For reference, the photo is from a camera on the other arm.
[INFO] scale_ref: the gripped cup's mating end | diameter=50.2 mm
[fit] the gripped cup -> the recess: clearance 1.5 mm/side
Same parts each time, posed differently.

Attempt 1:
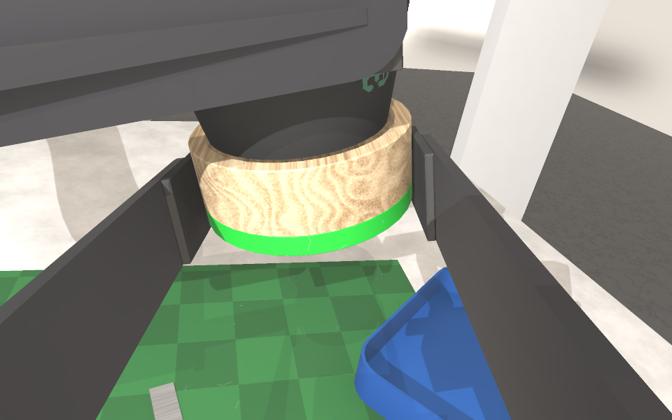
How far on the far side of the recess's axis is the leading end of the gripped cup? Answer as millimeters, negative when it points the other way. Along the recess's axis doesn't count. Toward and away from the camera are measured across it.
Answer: -0.2
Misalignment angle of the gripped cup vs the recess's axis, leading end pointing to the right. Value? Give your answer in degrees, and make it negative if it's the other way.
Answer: 0
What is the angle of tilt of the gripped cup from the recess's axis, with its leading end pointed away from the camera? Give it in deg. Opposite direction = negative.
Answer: 0
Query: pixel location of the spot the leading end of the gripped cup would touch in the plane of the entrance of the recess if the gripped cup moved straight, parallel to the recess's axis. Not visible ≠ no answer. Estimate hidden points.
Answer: (298, 122)
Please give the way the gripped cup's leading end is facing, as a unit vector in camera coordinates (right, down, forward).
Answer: [0.09, 0.86, 0.50]

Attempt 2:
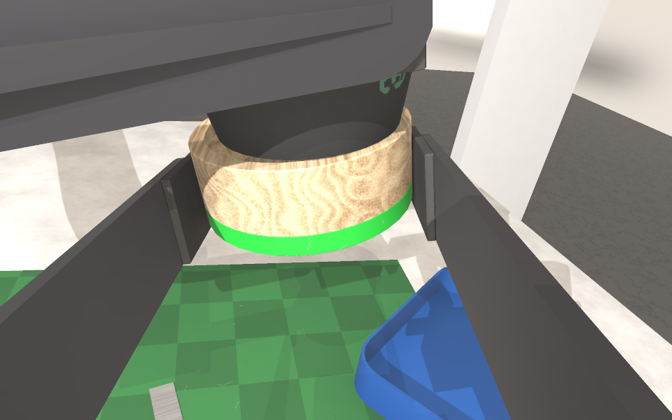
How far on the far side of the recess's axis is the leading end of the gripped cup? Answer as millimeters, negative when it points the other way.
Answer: -2.4
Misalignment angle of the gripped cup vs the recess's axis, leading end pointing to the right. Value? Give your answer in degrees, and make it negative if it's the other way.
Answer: -2
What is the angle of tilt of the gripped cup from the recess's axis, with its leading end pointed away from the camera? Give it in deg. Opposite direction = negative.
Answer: +1
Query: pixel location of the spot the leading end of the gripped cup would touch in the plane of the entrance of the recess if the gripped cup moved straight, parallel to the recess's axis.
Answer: (309, 123)
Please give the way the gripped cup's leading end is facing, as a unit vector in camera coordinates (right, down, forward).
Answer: [0.06, 0.85, 0.52]

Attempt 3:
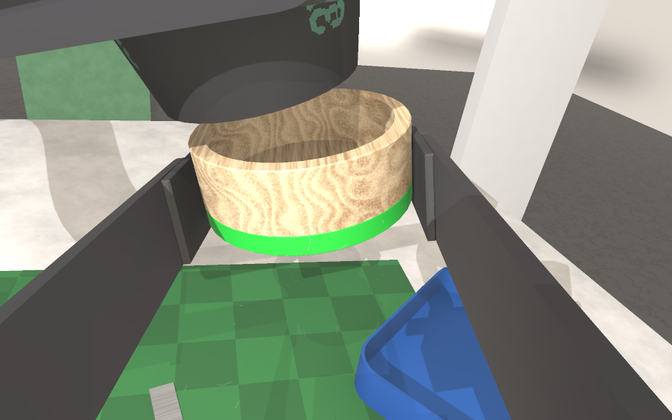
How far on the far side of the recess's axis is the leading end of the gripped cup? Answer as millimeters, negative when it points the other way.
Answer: -4.7
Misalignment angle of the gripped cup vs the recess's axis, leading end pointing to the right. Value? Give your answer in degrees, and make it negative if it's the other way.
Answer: +6
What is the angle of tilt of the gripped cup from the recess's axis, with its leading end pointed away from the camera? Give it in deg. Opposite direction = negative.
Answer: +2
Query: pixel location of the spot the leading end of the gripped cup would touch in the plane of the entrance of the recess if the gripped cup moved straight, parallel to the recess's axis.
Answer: (270, 131)
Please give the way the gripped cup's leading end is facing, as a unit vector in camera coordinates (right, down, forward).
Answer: [0.19, 0.82, 0.54]

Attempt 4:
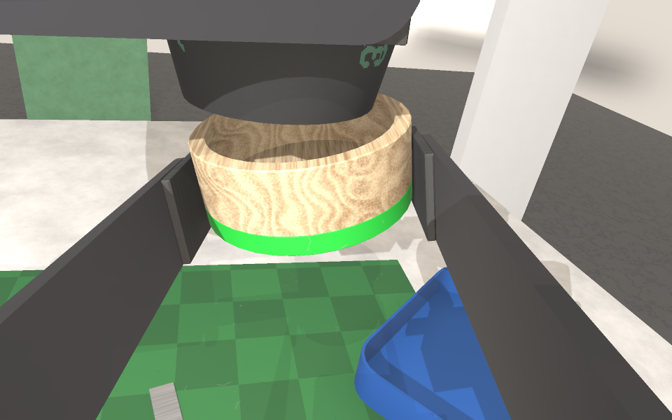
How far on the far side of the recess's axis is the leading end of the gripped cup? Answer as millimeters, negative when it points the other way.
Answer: -1.3
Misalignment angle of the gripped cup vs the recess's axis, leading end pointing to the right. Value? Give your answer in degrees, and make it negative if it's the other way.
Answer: -11
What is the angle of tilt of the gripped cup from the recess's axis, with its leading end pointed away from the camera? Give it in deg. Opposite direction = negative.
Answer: -2
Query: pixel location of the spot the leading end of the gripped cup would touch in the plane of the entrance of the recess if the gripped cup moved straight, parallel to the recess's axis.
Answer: (285, 125)
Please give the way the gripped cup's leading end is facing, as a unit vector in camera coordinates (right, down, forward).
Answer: [-0.10, 0.88, 0.46]

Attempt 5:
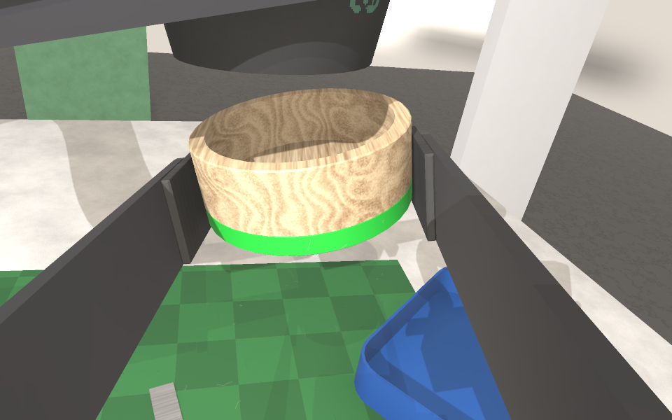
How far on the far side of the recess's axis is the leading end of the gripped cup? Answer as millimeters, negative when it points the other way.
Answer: -0.3
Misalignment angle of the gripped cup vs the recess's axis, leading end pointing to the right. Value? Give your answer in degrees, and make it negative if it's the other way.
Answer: -9
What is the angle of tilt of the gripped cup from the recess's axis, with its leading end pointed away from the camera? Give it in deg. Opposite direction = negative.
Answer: -3
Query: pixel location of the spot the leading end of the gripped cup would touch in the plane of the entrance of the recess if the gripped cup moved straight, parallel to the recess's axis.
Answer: (285, 123)
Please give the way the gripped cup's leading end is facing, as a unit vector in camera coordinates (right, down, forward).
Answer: [-0.06, 0.90, 0.43]

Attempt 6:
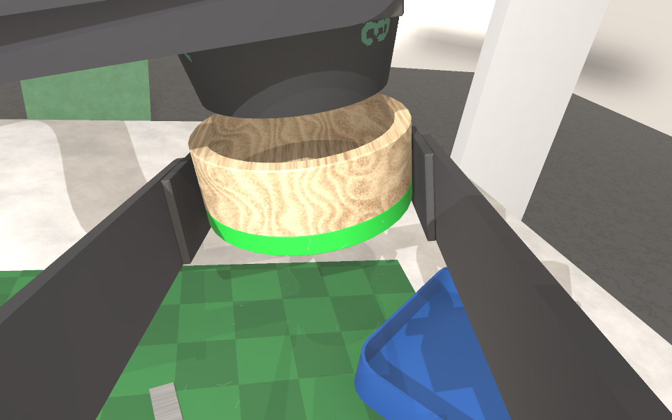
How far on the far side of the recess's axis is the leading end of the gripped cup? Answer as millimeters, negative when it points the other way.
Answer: 0.0
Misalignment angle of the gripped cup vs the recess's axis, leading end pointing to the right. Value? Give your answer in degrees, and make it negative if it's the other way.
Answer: 0
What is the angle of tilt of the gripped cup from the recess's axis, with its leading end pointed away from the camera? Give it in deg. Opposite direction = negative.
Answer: 0
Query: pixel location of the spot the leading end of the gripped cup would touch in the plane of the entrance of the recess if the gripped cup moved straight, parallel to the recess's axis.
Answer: (299, 121)
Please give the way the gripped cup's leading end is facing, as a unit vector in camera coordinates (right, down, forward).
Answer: [0.09, 0.86, 0.51]

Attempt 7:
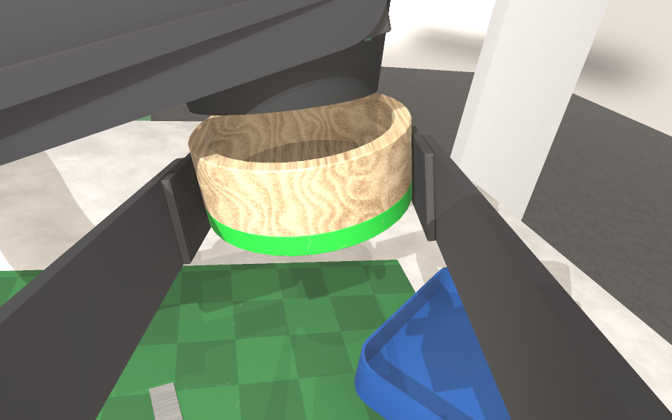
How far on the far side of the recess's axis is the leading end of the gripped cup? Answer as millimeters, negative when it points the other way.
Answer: -1.2
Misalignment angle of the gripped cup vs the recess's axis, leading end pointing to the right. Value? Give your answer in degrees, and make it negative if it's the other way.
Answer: -1
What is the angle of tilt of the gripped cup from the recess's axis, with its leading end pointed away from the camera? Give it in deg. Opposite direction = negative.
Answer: -10
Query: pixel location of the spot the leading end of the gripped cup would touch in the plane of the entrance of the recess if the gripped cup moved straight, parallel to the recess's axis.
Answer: (288, 124)
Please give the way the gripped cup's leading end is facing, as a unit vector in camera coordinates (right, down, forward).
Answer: [0.09, 0.94, 0.34]

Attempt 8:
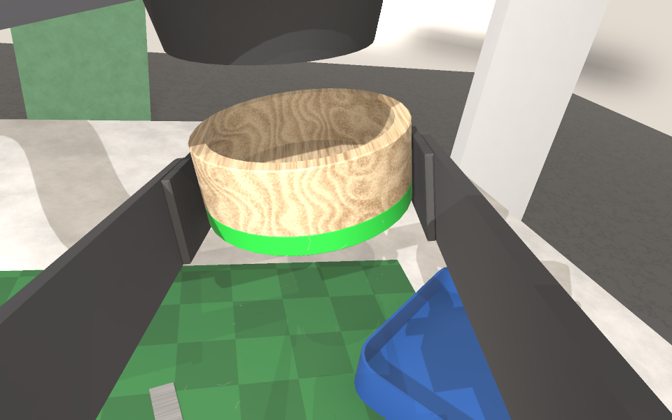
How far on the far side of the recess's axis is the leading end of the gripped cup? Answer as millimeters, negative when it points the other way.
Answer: -6.0
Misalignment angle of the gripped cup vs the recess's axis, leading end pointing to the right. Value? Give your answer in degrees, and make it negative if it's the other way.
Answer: -4
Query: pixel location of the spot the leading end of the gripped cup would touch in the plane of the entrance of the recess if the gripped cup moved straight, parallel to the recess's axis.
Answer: (285, 131)
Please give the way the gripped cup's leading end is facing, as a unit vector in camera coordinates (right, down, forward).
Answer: [0.02, 0.86, 0.51]
